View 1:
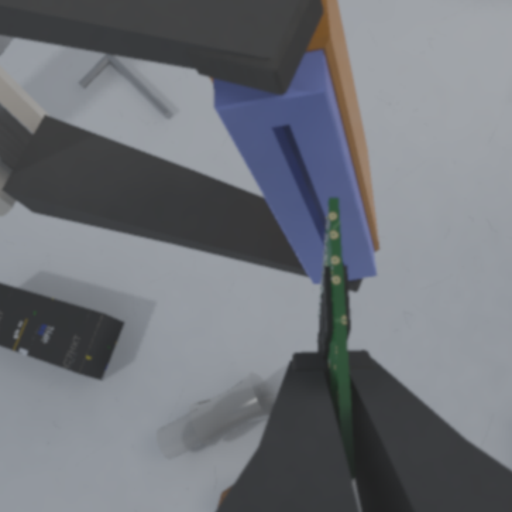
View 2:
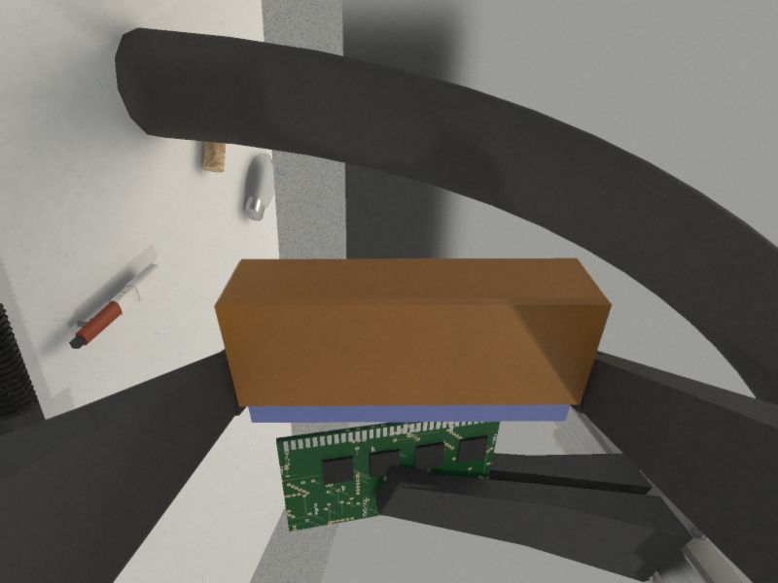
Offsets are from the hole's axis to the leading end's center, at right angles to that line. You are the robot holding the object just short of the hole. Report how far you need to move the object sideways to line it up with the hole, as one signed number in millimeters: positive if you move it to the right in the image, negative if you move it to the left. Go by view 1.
-1 mm
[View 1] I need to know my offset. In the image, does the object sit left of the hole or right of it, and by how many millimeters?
Right of it, 1 mm
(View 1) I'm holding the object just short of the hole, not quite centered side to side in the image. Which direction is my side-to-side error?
Rightward.
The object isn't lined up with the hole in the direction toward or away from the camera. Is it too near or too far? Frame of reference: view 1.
Too far
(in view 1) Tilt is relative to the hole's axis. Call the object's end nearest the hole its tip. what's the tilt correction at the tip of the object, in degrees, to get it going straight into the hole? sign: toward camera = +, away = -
-2°
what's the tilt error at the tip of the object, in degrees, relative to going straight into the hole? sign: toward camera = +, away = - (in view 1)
+2°
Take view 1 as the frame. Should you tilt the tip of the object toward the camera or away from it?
away
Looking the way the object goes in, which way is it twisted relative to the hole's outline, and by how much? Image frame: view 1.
Clockwise, 11°
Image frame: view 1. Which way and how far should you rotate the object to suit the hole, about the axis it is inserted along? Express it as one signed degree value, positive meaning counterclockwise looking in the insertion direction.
+11°
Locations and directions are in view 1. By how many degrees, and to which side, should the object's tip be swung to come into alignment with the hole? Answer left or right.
2 degrees, left
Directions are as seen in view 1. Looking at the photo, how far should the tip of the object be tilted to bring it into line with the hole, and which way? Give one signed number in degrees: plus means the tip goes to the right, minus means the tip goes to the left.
-2°
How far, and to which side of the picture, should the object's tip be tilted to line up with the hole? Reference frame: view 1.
2° to the left
